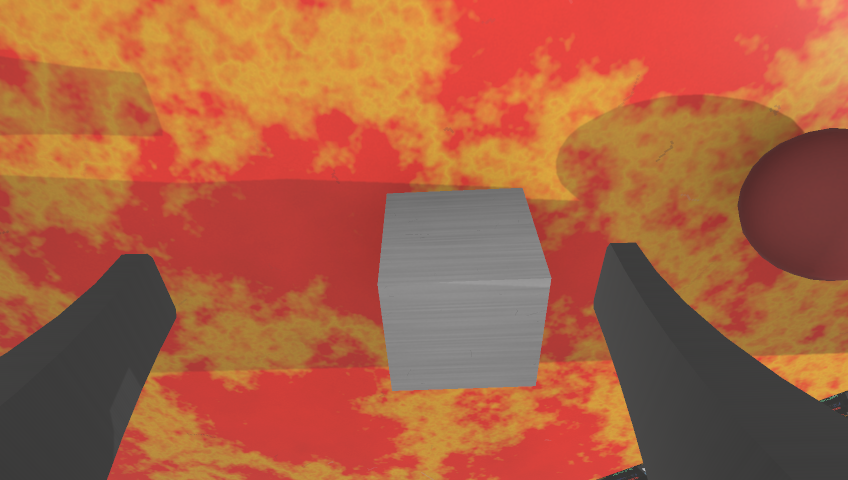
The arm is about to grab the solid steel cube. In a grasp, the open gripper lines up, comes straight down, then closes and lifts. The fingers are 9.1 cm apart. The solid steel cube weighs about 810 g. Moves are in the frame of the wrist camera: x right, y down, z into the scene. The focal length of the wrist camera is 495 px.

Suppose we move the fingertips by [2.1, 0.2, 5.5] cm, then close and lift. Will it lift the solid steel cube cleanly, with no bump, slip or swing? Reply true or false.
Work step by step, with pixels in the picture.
Open fingertips: [318, 275] and [603, 269]
Their height above the table: 2.7 cm
Way in: clear.
The fingers overlap it by 2.0 cm from their tips.
Width at the pads: 4.6 cm
Once gripped, the pads press on it head-on.
Weight: about 810 g
Center of mass: [458, 286], 1.0 cm horizontally from the middle of where it's gripped
The pads can hold that.
Answer: true
